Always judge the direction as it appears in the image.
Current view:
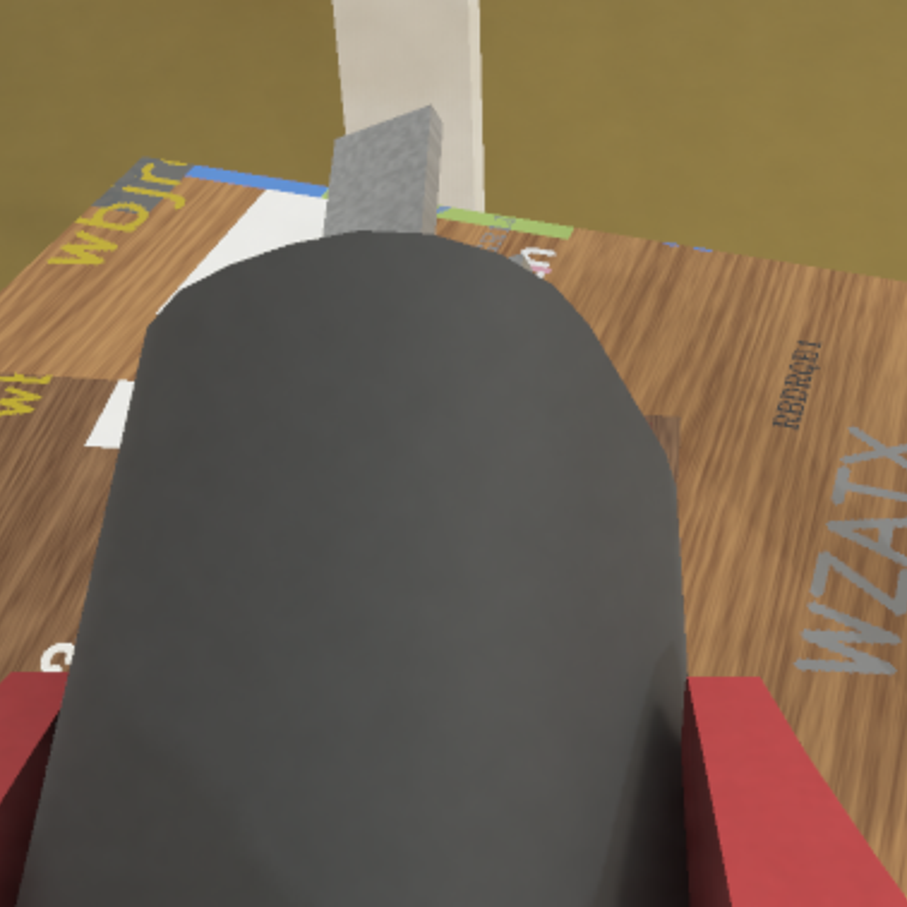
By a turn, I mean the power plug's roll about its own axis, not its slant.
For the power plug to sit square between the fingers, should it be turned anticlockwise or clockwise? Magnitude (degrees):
24° clockwise
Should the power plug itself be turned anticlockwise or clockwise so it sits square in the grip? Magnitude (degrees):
24° clockwise
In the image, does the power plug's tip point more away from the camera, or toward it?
away
